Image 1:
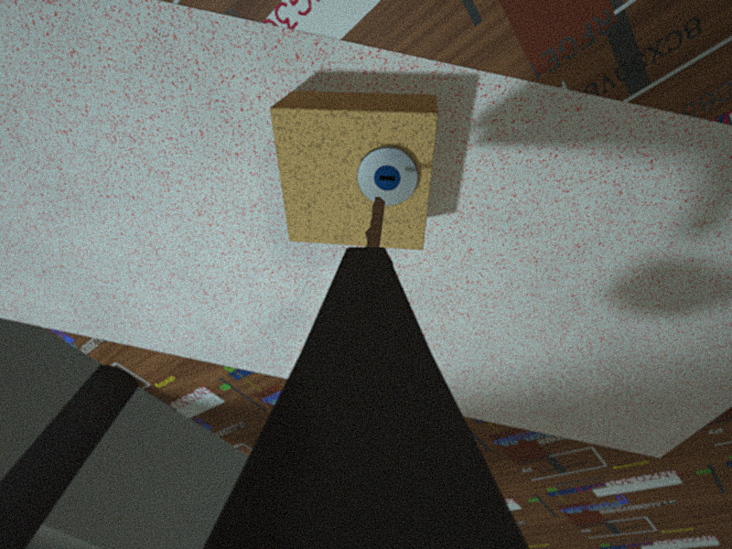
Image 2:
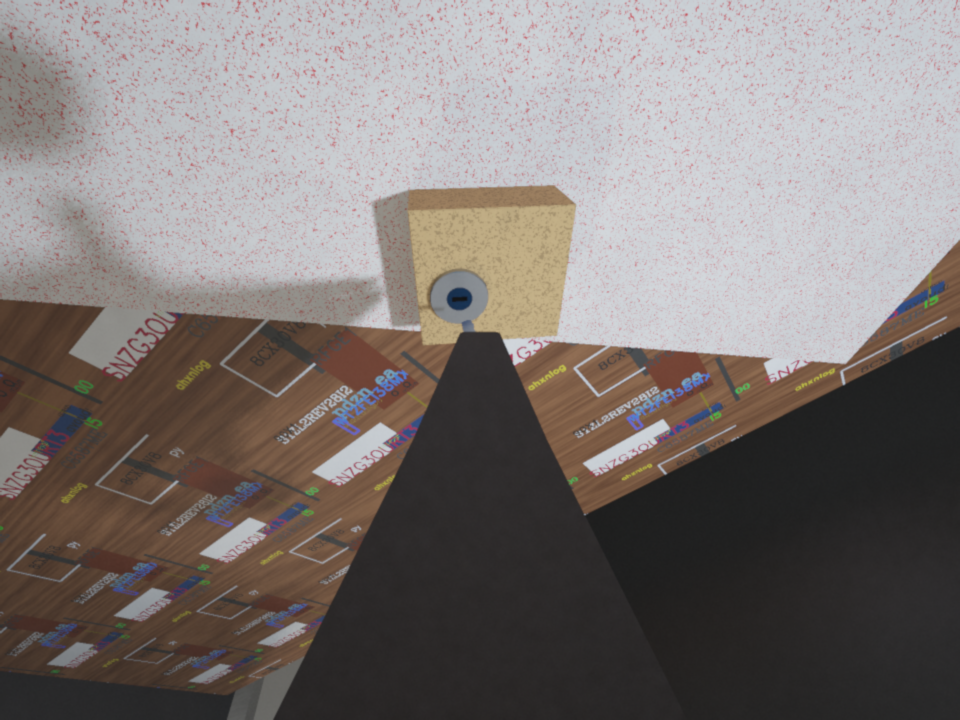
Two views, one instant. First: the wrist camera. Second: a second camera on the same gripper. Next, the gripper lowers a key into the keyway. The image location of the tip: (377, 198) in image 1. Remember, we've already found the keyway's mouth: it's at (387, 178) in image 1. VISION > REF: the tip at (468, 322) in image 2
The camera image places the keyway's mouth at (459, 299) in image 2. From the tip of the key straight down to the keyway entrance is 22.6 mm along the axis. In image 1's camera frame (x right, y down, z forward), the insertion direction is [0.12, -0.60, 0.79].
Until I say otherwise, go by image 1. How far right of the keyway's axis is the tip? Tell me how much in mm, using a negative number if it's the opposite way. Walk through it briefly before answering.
Tip at (377, 198), keyway at (387, 178)
Gap along the axis ≈ 22.6 mm
Pushed straight in, it lands at (382, 178)
Its miss has a component of 4.9 px left
Scale that way ≈ 2.05 px/mm
Offset = 4.9 / 2.05 = 2.4 mm
=> -2.4
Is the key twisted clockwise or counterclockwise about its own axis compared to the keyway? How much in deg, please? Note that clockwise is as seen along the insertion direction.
0°
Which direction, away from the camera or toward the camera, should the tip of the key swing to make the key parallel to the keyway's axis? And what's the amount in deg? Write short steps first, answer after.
If it were straight, the key would be seen about 26° from end-on
It's seen about 40° from end-on
Its back end leans 40 - 26 = 14° away from the camera, so its tip points toward the camera
=> away, 14°
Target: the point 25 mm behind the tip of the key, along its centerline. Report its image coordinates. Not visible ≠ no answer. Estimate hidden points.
(371, 239)
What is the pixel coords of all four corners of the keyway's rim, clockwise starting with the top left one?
(379, 175), (395, 176), (395, 181), (379, 180)
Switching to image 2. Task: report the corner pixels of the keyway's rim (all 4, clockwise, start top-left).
(451, 297), (467, 296), (467, 301), (451, 301)
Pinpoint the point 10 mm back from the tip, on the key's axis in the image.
(470, 328)
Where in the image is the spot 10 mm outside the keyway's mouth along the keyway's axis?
(461, 308)
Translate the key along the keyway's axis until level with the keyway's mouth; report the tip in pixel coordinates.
(464, 298)
